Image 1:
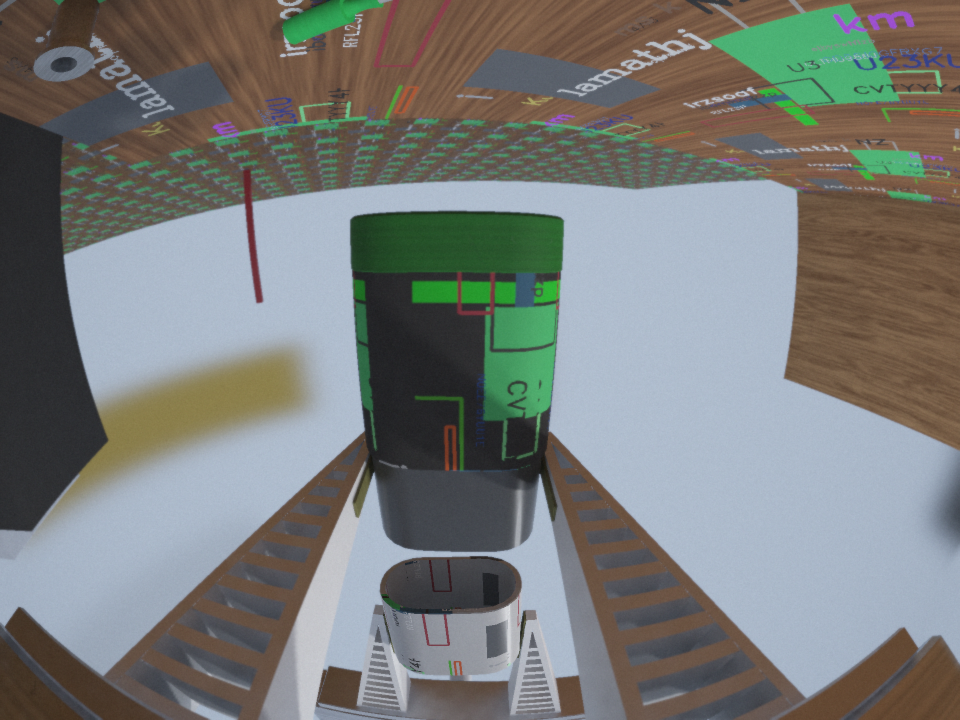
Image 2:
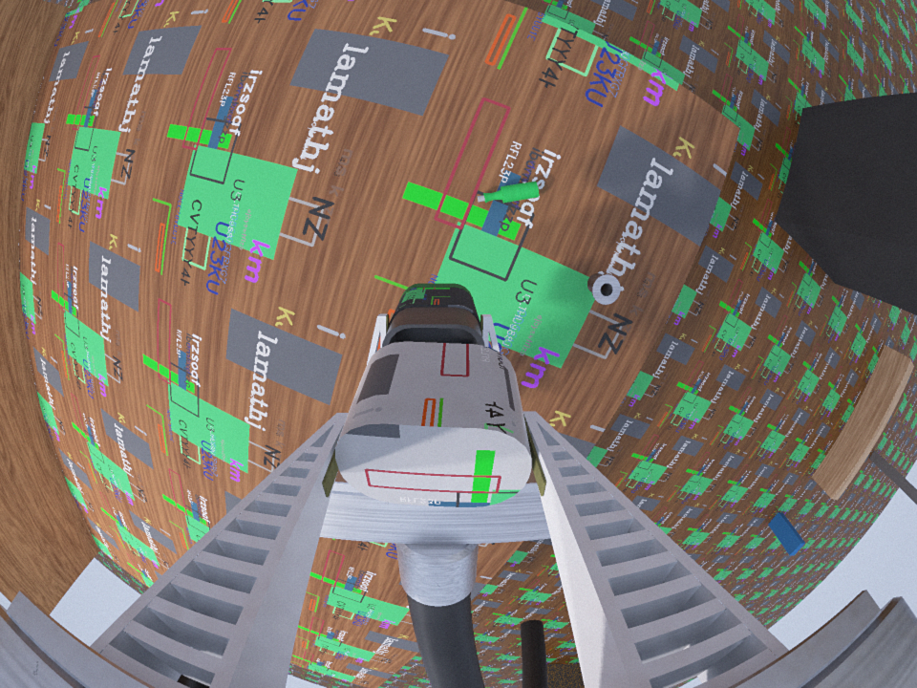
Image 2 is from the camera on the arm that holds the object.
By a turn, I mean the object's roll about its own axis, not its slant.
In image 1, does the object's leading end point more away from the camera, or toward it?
toward

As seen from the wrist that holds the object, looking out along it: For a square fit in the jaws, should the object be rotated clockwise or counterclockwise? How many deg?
counterclockwise, 2°

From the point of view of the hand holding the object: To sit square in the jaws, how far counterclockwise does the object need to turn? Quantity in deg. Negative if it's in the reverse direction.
2

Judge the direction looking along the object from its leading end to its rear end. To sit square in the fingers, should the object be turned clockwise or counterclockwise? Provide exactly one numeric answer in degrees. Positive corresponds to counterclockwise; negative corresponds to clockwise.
-2

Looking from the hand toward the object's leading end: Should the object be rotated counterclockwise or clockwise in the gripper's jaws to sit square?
counterclockwise
